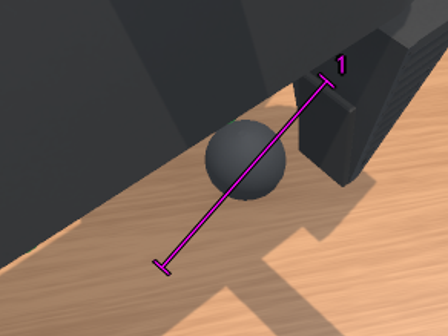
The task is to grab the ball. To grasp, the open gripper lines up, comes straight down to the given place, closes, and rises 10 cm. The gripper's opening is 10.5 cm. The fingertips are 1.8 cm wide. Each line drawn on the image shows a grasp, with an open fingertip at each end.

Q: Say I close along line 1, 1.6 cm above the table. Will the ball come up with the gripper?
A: Yes.
